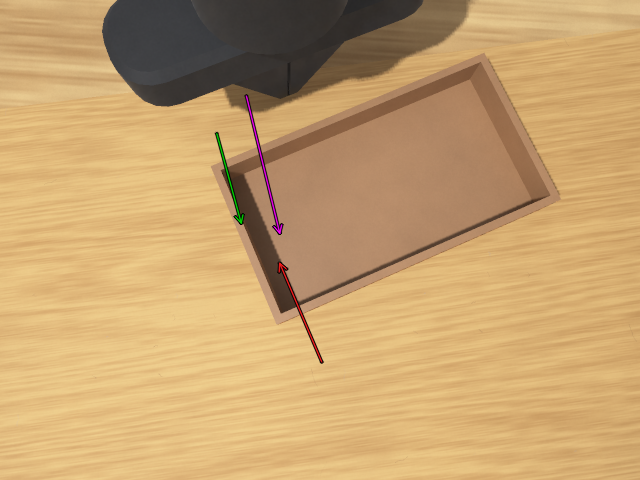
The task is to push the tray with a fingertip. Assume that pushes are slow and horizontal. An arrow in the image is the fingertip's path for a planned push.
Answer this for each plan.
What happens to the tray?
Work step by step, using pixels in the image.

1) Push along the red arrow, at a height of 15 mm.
Center of mass: [381, 190]
Path: [321, 362] to [279, 263]
Looking along the push, its line passes 66 mm left of the center of mass.
Pushing on the left turns it clockwise.
Answer: It slides, and turns clockwise by about 15° (seen from above).
